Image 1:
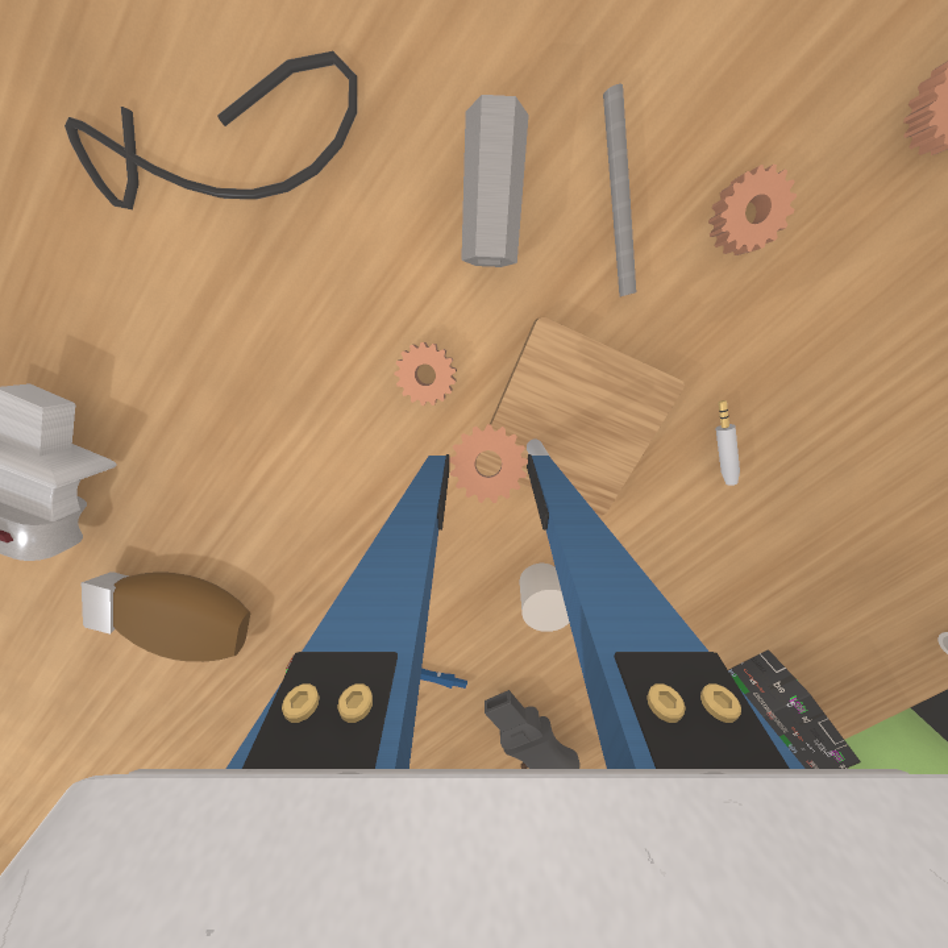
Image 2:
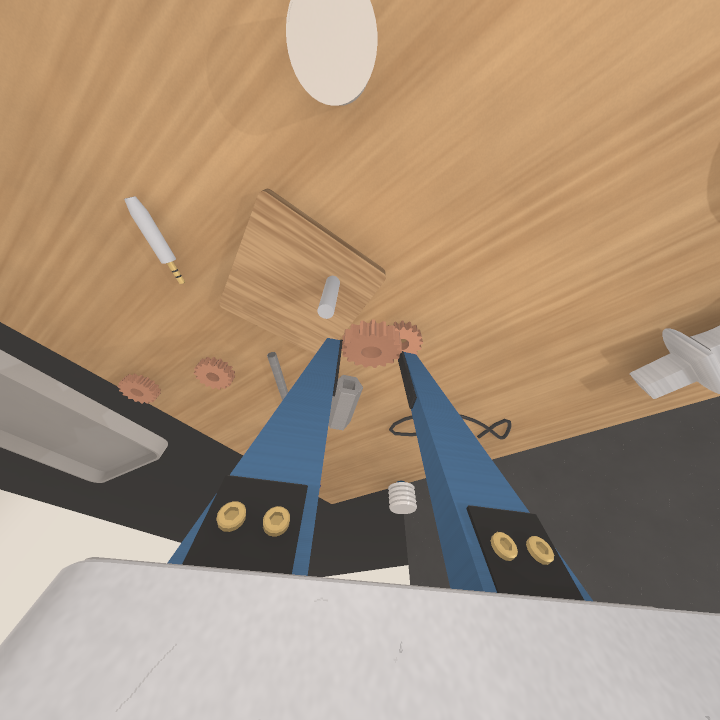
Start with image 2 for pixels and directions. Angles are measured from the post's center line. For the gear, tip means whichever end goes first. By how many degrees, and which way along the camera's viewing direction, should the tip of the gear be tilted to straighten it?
17° away from the camera
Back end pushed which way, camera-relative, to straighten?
Toward the camera.
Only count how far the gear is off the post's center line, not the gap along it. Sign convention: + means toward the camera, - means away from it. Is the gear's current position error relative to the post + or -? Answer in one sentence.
The error is -.
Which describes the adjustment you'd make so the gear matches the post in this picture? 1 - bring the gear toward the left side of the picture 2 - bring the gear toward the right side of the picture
1
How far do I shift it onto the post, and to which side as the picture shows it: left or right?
24.0 mm to the left
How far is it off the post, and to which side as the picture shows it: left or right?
24.0 mm to the right
